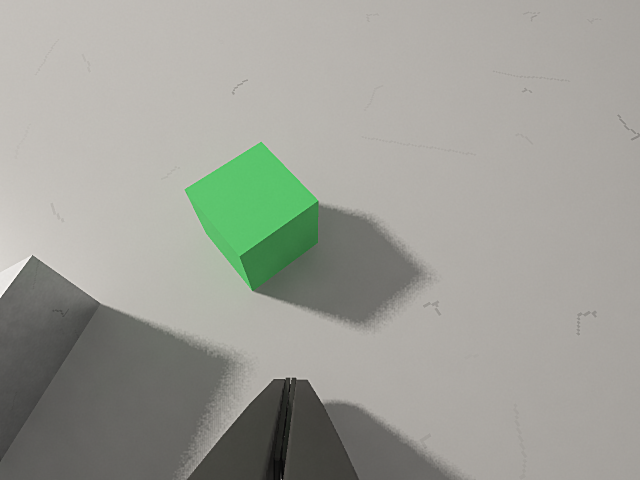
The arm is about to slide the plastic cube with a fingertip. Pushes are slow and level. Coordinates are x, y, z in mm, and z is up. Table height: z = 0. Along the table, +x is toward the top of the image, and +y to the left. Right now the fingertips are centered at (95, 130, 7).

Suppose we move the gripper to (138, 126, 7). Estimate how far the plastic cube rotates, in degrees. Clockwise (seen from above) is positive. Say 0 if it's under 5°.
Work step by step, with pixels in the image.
The push goes from (291, 389) to (307, 225).
In the image, it goes mostly up.
The center of mass is at (256, 218). Projected to the push's height, it's at (258, 227).
The push's line passes right of the center of mass.
Pushing up, right of the center of mass, turns it counterclockwise.
Answer: -23

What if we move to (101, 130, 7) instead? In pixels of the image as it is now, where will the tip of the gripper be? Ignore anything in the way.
(291, 366)

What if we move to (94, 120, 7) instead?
(331, 393)

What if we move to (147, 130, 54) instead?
(286, 62)

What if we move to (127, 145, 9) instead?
(233, 261)
